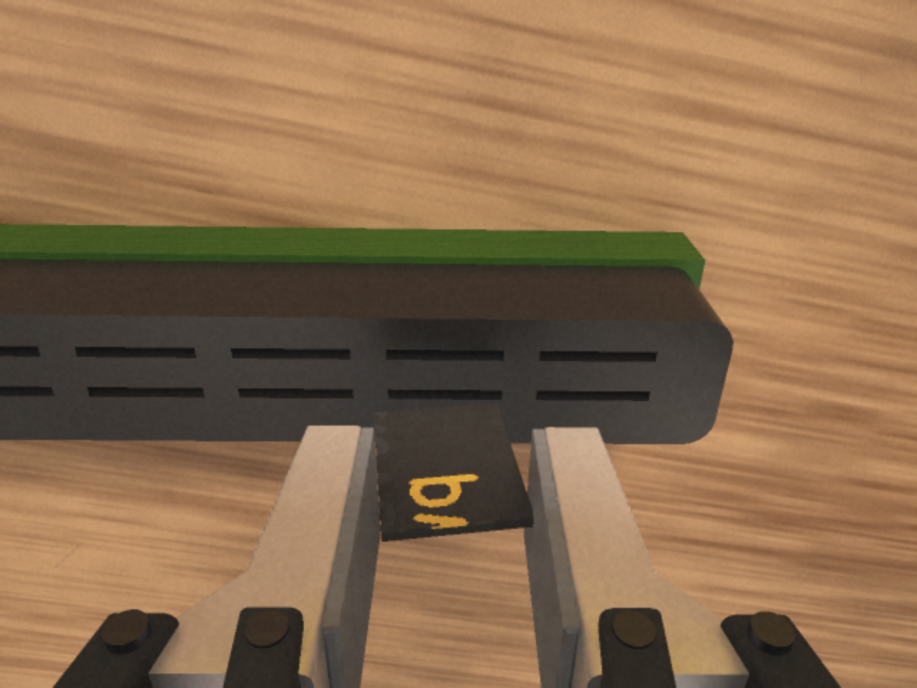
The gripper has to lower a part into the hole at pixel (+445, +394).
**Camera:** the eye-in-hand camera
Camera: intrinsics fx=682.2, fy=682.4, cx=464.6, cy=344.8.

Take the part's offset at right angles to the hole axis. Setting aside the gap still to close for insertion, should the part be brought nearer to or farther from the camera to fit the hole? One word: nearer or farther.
farther
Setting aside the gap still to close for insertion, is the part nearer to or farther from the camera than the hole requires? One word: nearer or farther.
nearer
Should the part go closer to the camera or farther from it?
Farther
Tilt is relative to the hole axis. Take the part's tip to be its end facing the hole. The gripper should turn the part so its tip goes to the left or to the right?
So the tip goes to the right.
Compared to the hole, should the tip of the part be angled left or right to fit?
Right.
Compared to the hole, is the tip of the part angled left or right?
Left.
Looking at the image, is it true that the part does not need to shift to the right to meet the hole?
No
